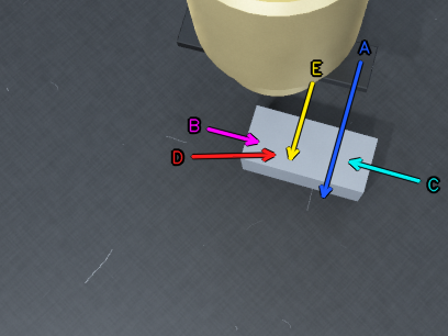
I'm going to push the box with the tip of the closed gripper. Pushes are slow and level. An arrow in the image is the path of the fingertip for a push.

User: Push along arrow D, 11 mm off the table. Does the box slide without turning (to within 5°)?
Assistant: Yes.
